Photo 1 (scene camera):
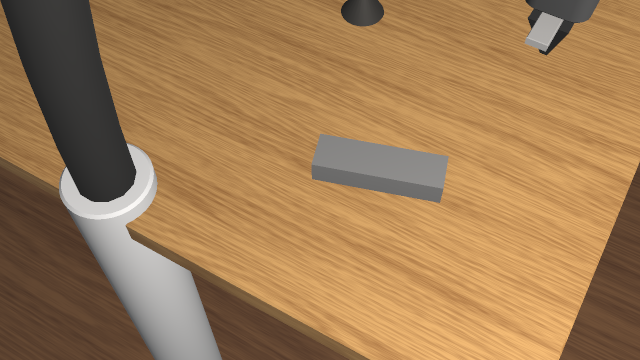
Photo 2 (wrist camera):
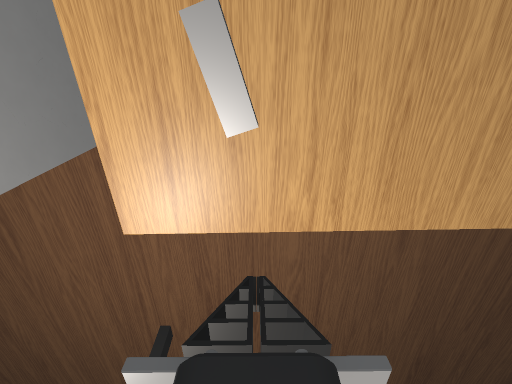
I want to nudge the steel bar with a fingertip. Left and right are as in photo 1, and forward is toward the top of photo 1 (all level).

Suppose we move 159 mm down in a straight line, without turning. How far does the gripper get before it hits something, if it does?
All the way
